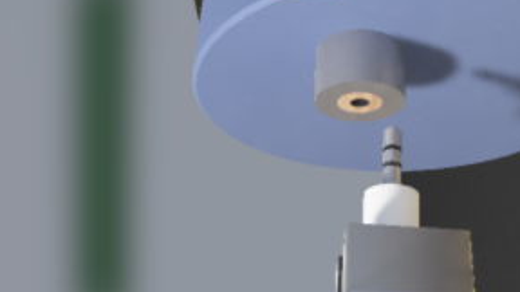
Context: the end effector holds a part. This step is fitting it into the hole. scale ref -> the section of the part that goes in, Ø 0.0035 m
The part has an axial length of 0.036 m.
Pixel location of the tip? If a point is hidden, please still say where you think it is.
[392, 129]
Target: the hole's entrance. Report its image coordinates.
[359, 102]
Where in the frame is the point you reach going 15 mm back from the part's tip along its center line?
[391, 200]
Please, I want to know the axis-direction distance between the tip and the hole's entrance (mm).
6.8 mm
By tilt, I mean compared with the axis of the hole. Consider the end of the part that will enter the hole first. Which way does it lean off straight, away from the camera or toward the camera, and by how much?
Away from the camera, 5°
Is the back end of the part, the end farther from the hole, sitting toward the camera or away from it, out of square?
Toward the camera
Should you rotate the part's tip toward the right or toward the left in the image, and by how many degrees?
Toward the left, 2°
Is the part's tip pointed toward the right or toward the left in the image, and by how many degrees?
Toward the right, 2°
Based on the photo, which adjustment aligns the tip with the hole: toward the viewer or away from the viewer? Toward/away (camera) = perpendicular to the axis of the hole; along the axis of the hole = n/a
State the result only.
Away
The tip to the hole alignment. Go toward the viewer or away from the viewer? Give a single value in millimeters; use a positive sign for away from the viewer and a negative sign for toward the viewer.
1.4
